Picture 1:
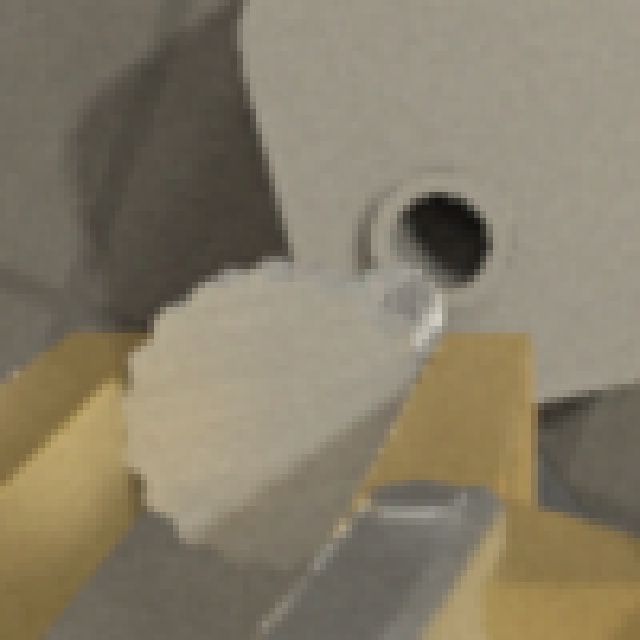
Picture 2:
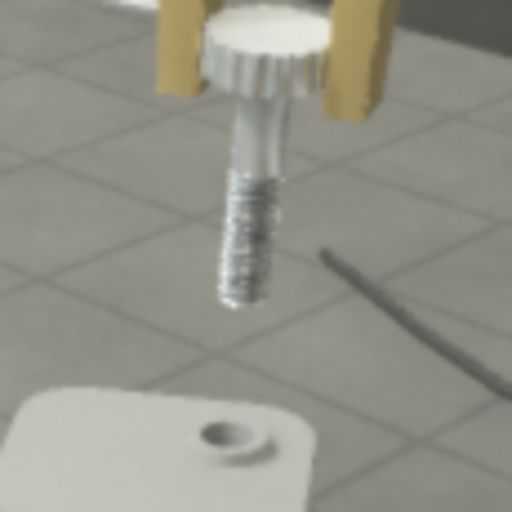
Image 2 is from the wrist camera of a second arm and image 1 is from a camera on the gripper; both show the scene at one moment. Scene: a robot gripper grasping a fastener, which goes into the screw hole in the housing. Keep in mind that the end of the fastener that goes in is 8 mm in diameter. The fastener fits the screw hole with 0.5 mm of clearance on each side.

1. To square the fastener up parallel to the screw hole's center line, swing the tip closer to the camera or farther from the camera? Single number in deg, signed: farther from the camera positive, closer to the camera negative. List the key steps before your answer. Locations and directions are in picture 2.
Tip at (243, 296)
30 mm back along its center line: (262, 114)
If it were straight, that would be at (258, 109)
The difference has a component of 5.1 px closer to the camera
At about 2.29 px/mm, that's 5.1 / 2.29 = 2.2 mm
Its tail end leans asin(2.2 / 30) = 4° that way, so its tip points farther from the camera
Answer: -4

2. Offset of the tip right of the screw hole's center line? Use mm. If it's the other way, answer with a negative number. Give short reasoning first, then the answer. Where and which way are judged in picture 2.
Tip at (243, 296), screw hole at (227, 434)
Gap along the axis ≈ 23.9 mm
Pushed straight in, it lands at (231, 433)
Its miss has a component of 4.2 px right
Scale that way ≈ 6.22 px/mm
Offset = 4.2 / 6.22 = 0.7 mm
Answer: 0.7
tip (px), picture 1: (396, 310)
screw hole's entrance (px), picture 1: (441, 242)
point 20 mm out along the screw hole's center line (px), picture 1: (409, 291)
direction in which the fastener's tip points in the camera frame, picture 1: [0.04, -0.14, 0.99]
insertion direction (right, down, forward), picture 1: [0.00, -0.21, 0.98]
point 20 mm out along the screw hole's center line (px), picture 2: (236, 321)
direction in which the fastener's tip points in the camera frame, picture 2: [-0.01, 0.79, 0.61]
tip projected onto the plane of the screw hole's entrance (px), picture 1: (435, 249)

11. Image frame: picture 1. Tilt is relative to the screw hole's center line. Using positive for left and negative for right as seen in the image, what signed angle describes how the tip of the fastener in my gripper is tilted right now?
-2°

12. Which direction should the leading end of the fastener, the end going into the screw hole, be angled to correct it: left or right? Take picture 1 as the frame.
left
